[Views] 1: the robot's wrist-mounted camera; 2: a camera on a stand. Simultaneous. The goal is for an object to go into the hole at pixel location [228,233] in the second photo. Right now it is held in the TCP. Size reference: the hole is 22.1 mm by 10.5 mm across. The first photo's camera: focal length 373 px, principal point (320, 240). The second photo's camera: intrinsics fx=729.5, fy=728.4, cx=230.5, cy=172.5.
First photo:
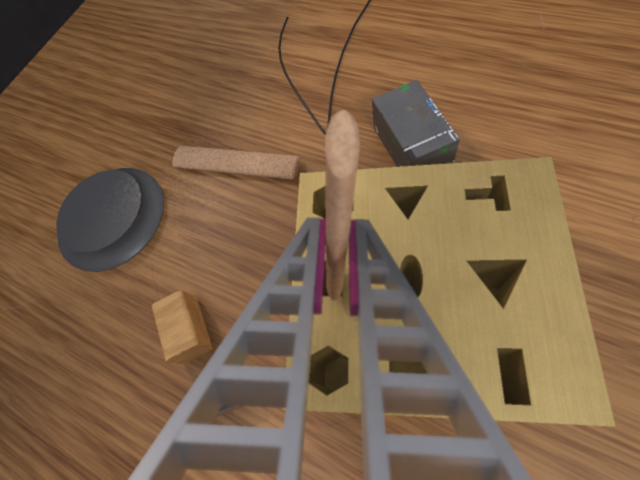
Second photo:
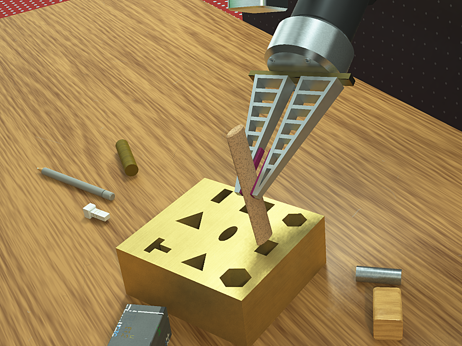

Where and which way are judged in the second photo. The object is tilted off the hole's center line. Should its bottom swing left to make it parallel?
Yes
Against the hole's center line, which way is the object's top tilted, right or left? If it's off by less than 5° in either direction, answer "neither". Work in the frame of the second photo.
Left
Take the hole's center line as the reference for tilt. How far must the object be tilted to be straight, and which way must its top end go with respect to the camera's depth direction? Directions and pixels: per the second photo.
4 degrees, top end toward the camera
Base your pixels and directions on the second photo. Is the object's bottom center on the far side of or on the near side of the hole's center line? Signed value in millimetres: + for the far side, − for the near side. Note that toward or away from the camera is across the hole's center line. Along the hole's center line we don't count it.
-19.7
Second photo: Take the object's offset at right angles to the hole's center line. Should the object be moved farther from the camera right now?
Yes
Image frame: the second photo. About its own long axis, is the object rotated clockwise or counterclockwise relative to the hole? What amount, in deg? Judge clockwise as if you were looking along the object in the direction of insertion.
0°
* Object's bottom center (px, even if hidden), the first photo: (334, 281)
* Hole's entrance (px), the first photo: (411, 277)
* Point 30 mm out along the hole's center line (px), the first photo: (414, 254)
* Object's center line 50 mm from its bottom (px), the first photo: (337, 234)
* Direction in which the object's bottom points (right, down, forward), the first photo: [0.02, 0.42, 0.91]
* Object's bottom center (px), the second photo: (265, 239)
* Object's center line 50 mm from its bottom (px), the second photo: (250, 186)
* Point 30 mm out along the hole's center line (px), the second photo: (224, 203)
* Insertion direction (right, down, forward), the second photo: [0.10, 0.84, 0.53]
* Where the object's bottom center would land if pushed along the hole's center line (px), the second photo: (265, 244)
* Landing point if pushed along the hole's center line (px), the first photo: (336, 283)
